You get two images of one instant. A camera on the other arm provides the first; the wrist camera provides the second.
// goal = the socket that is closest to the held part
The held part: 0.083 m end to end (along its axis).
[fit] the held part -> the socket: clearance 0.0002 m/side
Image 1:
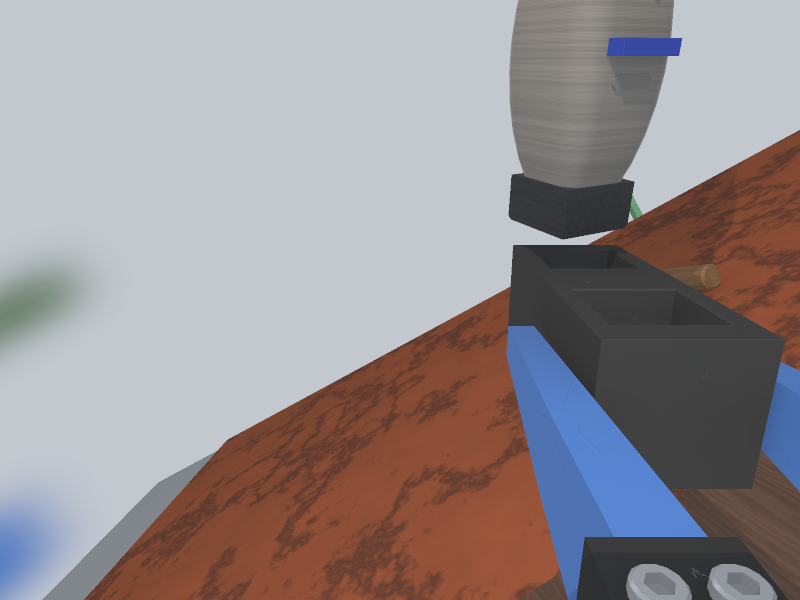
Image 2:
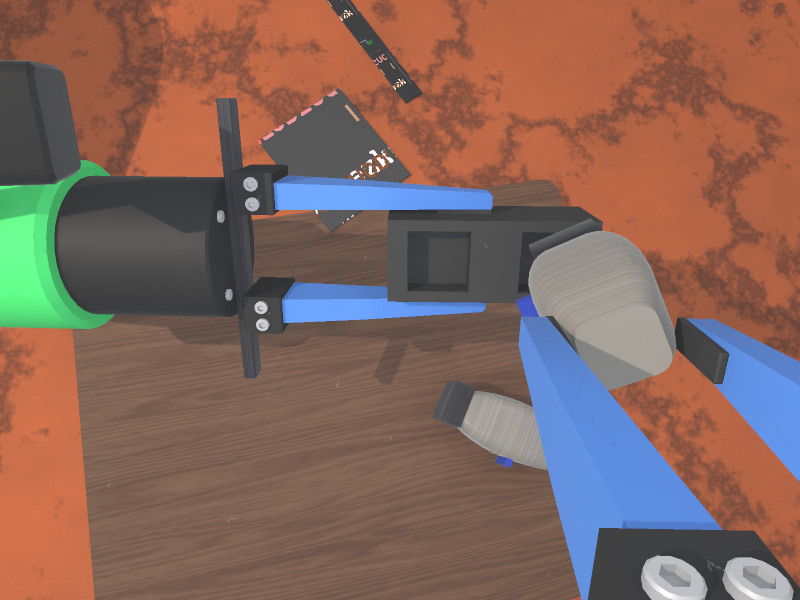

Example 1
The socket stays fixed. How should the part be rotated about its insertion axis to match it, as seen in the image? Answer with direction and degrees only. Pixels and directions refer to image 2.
clockwise 26.9 degrees
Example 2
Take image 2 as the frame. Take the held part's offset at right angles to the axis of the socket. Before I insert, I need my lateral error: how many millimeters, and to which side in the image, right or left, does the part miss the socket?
4.4 mm, right
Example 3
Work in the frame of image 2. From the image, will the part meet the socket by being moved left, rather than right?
Yes
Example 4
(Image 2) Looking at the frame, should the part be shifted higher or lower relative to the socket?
Lower
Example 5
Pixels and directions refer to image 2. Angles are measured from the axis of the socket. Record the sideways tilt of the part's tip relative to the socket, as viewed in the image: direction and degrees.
Right, 6.3°
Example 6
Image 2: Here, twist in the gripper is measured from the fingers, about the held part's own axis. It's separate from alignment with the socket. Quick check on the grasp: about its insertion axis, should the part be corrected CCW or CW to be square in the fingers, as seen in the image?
CW
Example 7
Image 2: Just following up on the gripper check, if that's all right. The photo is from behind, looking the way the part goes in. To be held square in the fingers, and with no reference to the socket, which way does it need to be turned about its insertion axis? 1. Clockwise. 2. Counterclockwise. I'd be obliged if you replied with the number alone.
1
